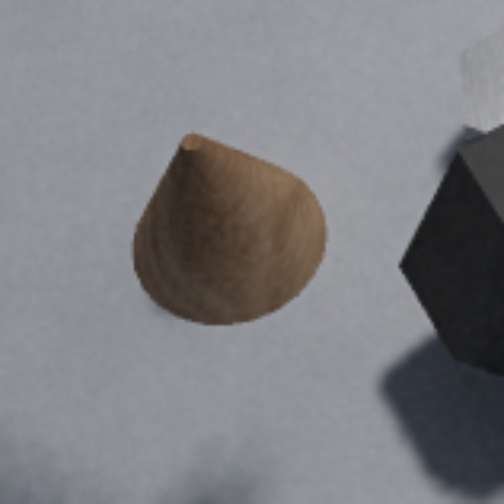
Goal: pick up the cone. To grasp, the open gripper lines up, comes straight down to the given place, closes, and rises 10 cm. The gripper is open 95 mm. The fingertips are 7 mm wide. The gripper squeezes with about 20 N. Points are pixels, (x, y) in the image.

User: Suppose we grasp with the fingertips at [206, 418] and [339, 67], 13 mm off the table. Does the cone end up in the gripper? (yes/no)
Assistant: no
